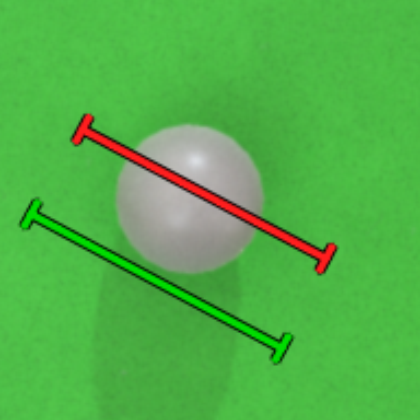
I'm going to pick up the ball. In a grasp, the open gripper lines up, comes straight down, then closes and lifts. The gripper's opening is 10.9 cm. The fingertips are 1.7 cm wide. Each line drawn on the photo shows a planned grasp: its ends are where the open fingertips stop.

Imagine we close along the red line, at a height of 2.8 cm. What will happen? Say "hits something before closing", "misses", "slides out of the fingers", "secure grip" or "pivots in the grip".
secure grip
